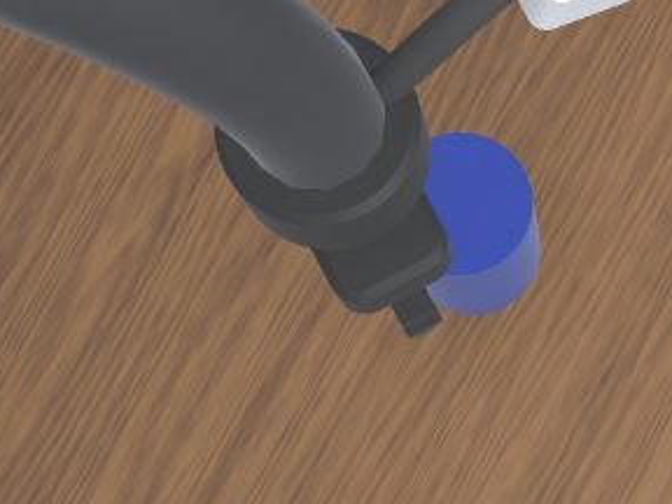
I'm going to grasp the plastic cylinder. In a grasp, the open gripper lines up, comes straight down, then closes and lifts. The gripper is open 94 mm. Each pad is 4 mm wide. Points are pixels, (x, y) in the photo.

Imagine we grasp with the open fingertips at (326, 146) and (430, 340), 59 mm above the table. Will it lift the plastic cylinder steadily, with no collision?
No.
